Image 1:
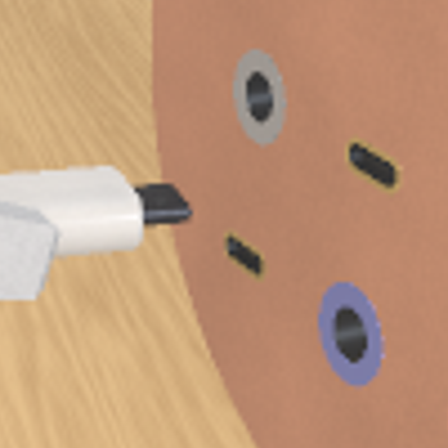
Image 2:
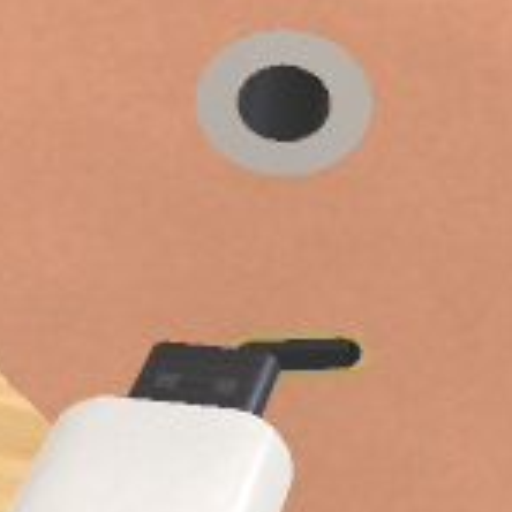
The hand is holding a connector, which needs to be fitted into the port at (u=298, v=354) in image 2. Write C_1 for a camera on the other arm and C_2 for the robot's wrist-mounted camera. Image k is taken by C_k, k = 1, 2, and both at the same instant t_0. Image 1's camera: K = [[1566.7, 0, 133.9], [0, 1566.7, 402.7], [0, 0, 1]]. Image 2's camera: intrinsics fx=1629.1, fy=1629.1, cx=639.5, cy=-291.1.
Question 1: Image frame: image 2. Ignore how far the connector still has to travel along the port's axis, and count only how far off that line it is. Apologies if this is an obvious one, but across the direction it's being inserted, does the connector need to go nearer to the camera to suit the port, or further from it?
further

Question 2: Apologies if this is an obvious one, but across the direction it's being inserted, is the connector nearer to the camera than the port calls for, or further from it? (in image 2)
nearer

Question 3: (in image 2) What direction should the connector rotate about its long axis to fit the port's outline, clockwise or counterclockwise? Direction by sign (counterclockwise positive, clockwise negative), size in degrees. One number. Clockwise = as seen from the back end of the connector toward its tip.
0

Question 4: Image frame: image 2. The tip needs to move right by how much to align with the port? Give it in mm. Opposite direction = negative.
+5.1

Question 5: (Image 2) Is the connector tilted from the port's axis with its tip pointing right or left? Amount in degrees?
10 degrees right
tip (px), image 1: x=180, y=202
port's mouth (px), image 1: x=244, y=255
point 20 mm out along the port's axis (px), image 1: x=101, y=283
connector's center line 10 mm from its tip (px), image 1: x=102, y=209
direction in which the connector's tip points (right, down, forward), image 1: [0.95, -0.12, 0.29]
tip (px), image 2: x=216, y=358
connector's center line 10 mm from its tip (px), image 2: x=157, y=487
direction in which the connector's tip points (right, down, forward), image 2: [0.10, -0.36, 0.93]
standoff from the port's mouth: 7.4 mm
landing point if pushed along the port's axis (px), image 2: x=233, y=277
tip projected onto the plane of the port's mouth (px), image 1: x=232, y=193
